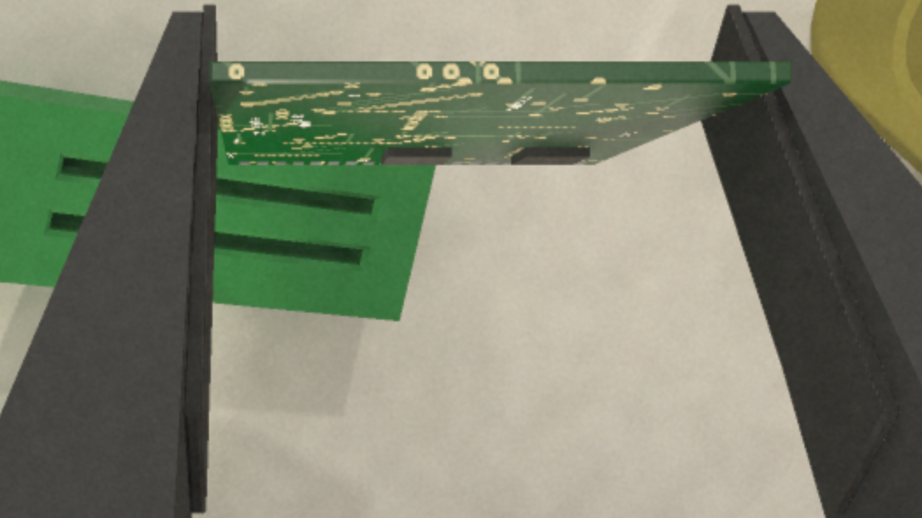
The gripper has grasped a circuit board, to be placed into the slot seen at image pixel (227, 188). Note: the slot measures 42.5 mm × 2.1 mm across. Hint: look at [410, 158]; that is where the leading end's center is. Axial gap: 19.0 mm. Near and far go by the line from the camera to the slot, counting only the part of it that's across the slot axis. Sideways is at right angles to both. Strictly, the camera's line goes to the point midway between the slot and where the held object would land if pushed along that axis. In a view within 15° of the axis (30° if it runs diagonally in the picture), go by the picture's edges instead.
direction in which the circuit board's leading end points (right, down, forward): [0.00, 0.15, 0.99]
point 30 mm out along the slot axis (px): [328, 259]
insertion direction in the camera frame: [-0.38, -0.19, 0.91]
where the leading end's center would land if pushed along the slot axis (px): [340, 124]
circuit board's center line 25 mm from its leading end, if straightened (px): [530, 216]
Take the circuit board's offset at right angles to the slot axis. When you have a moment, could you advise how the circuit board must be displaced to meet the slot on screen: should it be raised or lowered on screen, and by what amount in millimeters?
Lowered, 14 mm
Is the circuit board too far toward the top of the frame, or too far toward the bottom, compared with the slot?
Too far toward the top
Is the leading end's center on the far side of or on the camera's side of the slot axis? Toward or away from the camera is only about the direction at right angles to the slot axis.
far side
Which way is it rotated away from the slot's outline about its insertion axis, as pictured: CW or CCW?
CCW
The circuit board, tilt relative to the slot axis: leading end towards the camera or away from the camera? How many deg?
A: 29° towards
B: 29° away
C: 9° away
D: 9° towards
B
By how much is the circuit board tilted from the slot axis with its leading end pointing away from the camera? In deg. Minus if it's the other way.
+29
